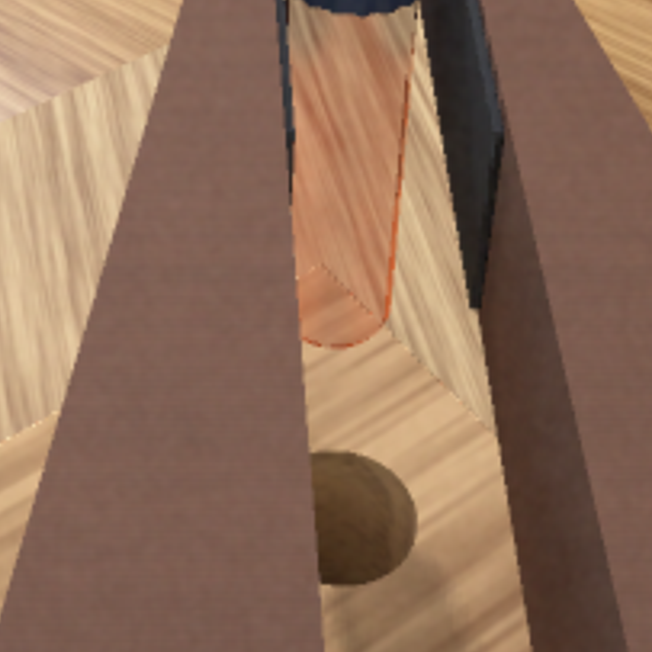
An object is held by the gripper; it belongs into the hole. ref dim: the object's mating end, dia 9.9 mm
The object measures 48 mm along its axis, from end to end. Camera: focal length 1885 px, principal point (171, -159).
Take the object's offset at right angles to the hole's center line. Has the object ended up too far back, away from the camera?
Yes

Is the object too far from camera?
Yes

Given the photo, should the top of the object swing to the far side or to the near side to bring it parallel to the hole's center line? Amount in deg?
near side, 0.3 degrees

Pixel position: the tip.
(331, 307)

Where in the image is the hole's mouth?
(338, 516)

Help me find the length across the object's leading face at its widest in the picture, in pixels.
105 px

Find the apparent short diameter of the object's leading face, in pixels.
80 px

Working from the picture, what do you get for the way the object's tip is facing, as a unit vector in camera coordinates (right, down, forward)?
[0.00, 0.82, 0.57]

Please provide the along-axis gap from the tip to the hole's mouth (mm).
14 mm

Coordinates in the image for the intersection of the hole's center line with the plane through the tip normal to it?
(347, 407)

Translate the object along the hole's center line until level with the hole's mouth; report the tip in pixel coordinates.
(324, 415)
